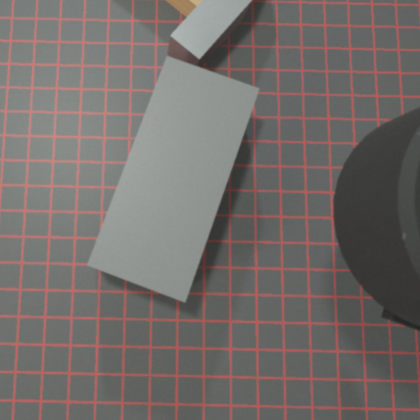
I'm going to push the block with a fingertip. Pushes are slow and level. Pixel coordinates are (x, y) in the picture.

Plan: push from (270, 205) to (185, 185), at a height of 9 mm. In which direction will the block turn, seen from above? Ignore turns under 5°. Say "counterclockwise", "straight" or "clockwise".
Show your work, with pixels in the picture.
In the picture, it goes mostly left.
The center of mass is at (172, 179).
The push's line passes through the center of mass.
Pushing left, through the center of mass, slides it with almost no turn.
Answer: straight
